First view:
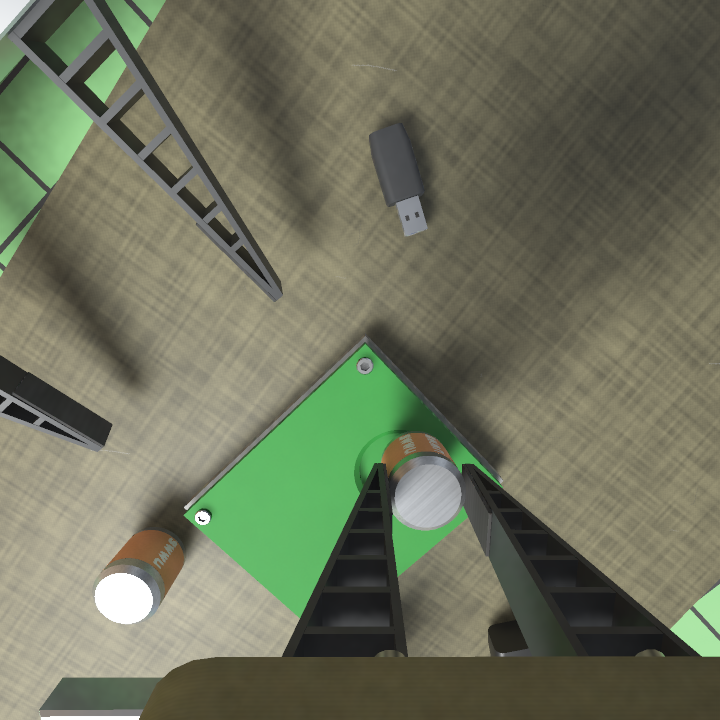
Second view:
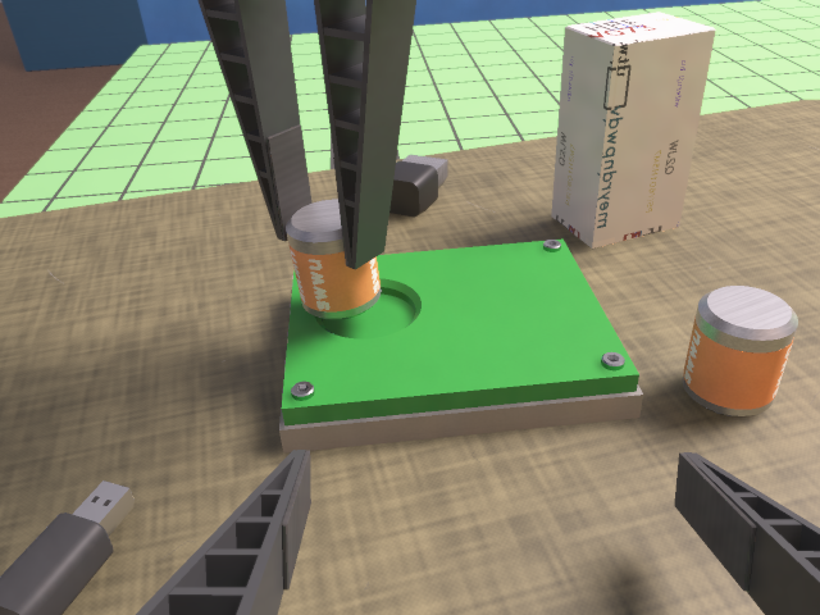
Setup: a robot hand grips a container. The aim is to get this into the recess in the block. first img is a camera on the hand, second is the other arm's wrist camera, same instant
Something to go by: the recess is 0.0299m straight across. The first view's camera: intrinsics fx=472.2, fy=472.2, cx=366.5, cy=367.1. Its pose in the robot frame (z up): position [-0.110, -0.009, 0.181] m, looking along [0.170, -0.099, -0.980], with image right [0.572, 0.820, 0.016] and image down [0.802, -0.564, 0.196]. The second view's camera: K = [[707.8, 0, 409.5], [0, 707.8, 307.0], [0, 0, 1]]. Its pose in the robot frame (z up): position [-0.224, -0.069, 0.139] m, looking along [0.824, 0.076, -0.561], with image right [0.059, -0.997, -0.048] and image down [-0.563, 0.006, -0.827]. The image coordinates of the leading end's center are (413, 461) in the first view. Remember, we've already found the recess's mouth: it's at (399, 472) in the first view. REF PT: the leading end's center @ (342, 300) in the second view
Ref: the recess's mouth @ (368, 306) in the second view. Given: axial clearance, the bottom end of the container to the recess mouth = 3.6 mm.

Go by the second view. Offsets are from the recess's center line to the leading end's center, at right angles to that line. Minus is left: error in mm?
-7.7 mm
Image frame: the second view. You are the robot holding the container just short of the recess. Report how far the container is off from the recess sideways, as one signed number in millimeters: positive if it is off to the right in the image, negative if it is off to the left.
-7.7 mm
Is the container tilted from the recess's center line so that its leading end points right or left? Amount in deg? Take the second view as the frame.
right, 3 degrees
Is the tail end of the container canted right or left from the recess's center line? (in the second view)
left
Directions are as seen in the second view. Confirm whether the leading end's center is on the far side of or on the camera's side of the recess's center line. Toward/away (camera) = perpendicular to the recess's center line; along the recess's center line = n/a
camera's side
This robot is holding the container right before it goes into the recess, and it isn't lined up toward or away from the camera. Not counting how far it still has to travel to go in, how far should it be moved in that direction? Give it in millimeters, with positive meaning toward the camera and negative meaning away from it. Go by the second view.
-0.7 mm
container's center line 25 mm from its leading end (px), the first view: (425, 490)
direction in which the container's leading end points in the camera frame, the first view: [-0.05, -0.16, 0.98]
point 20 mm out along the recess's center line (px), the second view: (362, 251)
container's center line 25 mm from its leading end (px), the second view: (329, 229)
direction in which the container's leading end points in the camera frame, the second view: [0.10, 0.82, 0.56]
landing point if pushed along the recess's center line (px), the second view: (343, 310)
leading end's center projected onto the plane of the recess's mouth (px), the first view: (412, 457)
